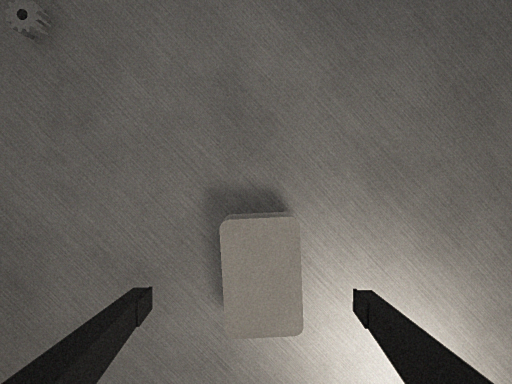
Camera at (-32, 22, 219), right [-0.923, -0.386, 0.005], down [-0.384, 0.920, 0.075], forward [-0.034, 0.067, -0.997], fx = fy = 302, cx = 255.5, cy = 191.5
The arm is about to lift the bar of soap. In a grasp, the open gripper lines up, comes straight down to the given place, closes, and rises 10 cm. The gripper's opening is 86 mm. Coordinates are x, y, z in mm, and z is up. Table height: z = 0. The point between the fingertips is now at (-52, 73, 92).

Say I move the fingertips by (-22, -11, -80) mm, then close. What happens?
A finger hits the bar of soap on the way in.

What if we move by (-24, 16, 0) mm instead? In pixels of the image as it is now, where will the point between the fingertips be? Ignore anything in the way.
(289, 350)

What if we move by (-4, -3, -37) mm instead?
(261, 268)

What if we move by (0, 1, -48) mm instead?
(252, 265)
